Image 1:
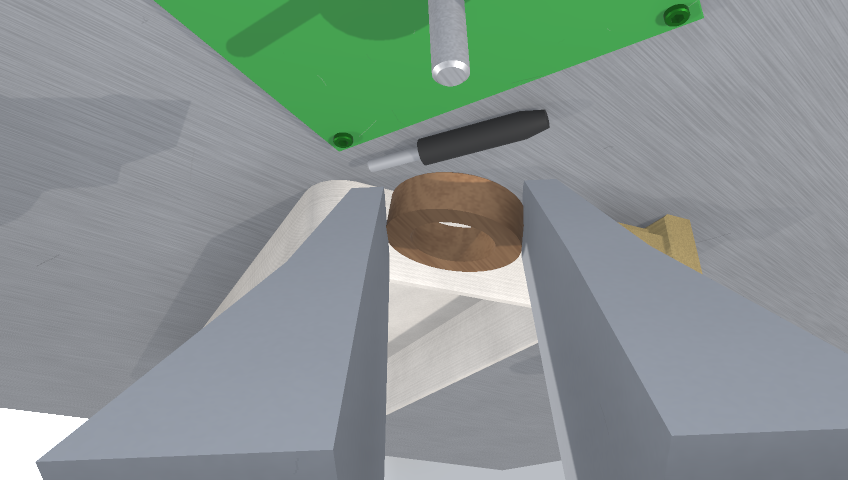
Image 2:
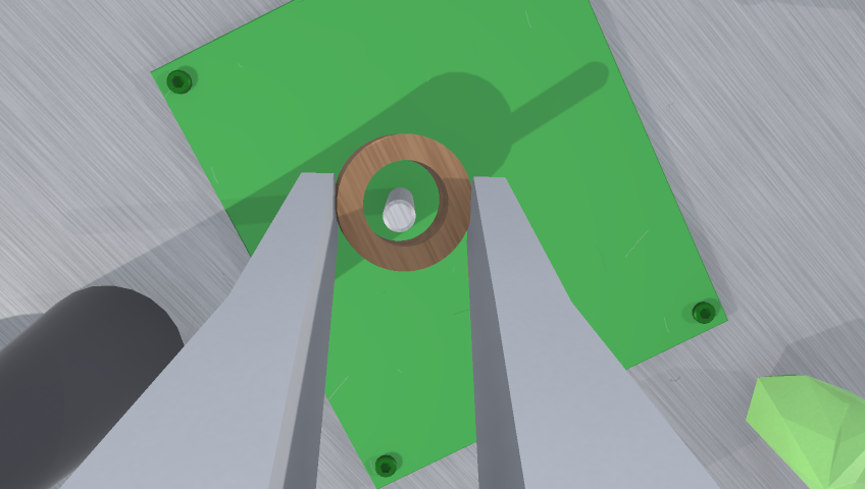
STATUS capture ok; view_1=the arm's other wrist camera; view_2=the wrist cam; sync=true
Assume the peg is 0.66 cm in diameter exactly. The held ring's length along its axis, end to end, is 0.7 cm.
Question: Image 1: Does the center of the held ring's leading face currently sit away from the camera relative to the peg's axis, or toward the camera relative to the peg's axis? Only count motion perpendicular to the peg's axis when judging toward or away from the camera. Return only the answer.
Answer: away

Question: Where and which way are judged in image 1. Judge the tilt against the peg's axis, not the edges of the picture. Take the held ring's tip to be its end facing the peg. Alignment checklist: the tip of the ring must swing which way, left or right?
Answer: left
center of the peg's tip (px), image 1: (451, 76)
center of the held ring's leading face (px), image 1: (457, 207)
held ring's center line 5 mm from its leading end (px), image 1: (453, 234)
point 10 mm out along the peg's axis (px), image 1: (454, 124)
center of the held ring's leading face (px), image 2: (399, 200)
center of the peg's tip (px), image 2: (399, 216)
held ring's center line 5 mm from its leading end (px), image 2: (404, 202)
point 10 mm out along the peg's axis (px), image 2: (398, 221)
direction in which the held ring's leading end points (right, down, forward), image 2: [-0.22, -0.14, 0.97]
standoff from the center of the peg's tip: 23 mm
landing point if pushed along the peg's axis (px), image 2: (400, 190)
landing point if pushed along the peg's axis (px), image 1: (450, 95)
